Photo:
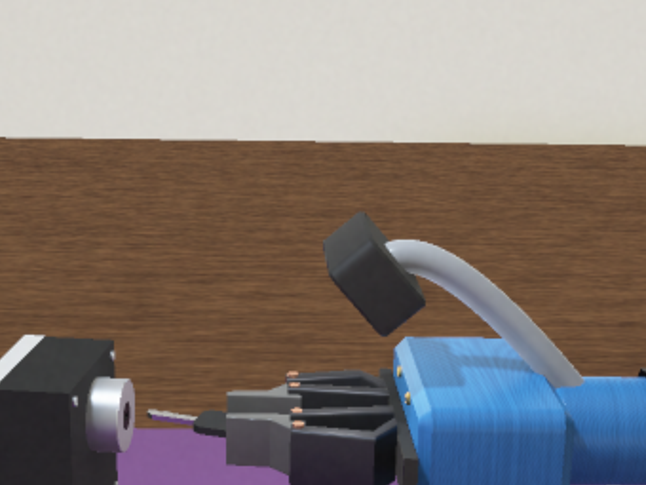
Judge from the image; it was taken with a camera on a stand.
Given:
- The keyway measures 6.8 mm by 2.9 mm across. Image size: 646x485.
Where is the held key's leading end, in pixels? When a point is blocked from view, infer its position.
[147, 413]
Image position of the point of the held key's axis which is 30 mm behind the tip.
[214, 423]
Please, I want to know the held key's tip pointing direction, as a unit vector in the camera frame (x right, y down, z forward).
[-0.97, -0.12, 0.22]
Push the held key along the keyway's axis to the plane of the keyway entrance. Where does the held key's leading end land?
[125, 412]
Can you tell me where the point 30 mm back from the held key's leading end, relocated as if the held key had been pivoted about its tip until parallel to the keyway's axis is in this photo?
[216, 417]
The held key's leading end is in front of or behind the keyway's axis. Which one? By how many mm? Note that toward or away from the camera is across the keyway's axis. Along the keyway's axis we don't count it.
Hard to tell from this view: probably between 12.0 mm in front and 3.0 mm behind. I'd look again from closer, or from another side.
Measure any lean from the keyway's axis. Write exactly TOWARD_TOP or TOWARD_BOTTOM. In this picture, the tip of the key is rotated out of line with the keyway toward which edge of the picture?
TOWARD_TOP
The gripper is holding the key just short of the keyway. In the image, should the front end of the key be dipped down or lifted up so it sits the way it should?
down
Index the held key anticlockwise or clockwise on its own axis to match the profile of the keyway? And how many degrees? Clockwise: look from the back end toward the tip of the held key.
Hard to tell from this view: probably between 16 degrees clockwise and 45 degrees anticlockwise. A closer look or another angle would help.
